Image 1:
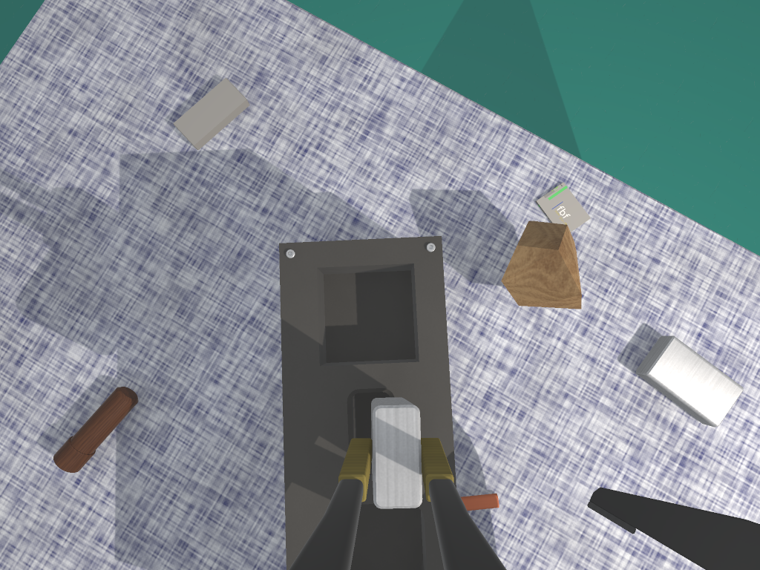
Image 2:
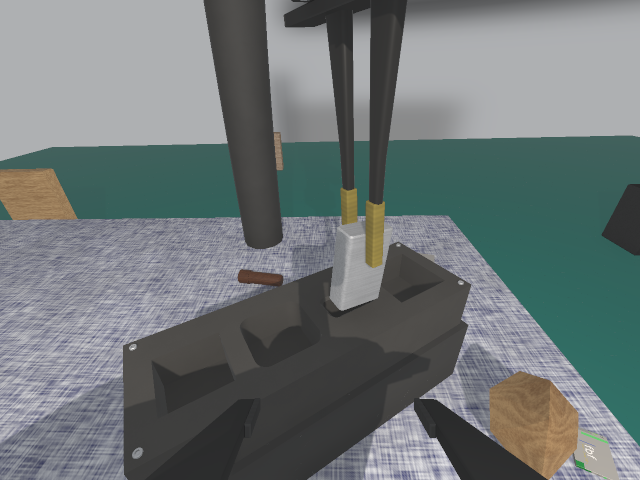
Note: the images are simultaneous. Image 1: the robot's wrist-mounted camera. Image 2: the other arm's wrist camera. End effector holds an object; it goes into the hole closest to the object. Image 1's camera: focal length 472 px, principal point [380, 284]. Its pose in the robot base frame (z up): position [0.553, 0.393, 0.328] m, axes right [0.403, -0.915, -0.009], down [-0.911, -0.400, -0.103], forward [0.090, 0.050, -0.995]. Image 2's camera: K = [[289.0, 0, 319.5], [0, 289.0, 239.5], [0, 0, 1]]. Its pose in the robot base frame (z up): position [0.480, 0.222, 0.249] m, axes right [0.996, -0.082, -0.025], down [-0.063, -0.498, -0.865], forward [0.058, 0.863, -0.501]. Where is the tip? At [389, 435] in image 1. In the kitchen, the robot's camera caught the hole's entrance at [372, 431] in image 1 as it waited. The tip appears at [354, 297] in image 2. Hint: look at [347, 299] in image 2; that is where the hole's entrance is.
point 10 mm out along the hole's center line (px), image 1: [371, 436]
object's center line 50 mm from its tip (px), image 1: [396, 453]
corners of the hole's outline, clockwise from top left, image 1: [351, 393], [390, 392], [393, 469], [353, 471]
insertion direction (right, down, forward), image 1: [0.01, 0.10, 0.99]
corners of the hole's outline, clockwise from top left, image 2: [320, 301], [359, 284], [374, 298], [334, 316]
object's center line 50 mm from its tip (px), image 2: [364, 234]
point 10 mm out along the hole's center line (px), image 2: [347, 288]
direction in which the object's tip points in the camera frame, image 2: [-0.07, 0.87, 0.49]
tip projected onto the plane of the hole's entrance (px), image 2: [353, 306]
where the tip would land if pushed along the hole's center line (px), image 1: [389, 431]
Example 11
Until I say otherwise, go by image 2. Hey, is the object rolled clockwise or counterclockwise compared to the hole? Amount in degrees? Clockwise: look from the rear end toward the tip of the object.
clockwise, 1.9°
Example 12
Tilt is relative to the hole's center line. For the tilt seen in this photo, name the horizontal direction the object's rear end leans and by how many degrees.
Right, 5.2°
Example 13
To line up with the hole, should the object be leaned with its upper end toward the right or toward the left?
Its upper end should be leaned toward the left.
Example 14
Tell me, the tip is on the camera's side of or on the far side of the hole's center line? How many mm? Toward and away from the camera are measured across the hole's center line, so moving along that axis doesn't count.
camera's side, 6.4 mm
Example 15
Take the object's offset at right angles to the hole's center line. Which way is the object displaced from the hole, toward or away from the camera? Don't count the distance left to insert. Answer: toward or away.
toward
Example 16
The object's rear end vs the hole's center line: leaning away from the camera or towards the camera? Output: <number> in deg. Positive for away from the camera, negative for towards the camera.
1.1
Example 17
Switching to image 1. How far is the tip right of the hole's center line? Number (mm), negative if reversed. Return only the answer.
7.8
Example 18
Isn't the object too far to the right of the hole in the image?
Yes
